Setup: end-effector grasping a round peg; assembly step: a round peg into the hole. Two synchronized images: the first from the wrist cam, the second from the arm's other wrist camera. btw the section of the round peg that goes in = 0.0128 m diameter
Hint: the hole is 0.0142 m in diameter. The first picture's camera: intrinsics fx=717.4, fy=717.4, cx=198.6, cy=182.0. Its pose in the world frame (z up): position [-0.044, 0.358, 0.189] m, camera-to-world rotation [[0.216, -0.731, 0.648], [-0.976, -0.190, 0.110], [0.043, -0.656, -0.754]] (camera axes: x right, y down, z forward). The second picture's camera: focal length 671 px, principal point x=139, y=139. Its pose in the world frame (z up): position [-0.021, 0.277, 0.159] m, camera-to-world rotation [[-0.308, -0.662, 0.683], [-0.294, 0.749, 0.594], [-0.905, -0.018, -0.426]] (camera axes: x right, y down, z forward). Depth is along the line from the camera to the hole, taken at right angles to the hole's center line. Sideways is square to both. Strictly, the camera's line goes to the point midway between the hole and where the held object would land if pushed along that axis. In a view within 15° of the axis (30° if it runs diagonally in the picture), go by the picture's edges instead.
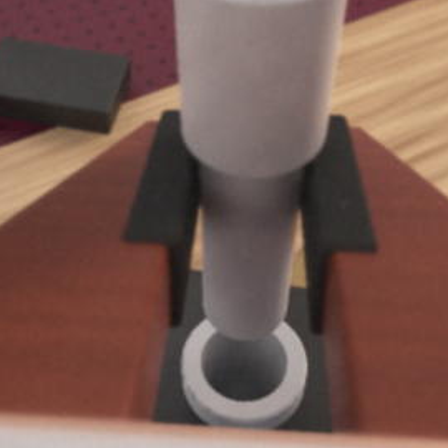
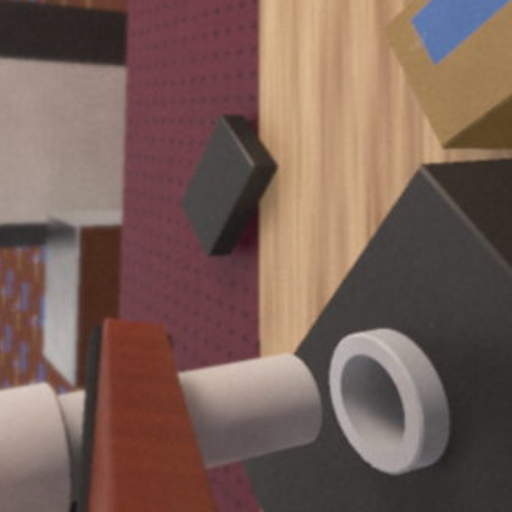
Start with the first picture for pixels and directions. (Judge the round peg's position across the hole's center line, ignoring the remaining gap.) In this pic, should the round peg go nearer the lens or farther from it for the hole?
Nearer
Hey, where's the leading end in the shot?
x=244, y=303
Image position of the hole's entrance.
x=243, y=360
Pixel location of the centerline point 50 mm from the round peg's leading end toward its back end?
x=257, y=38
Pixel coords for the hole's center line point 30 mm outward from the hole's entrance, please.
x=247, y=251
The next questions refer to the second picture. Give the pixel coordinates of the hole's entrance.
x=370, y=402
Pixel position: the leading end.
x=295, y=397
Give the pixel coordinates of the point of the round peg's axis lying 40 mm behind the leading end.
x=35, y=453
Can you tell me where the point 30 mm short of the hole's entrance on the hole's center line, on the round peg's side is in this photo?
x=197, y=442
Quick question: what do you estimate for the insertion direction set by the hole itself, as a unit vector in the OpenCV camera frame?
[0.92, -0.04, 0.38]
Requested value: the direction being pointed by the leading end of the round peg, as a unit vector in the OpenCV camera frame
[0.92, -0.03, 0.38]
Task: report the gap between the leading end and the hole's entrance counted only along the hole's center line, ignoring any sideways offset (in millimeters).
11.7 mm
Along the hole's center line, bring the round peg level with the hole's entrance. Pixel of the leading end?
x=357, y=383
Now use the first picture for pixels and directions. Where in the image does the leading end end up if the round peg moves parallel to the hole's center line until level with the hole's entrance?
x=243, y=341
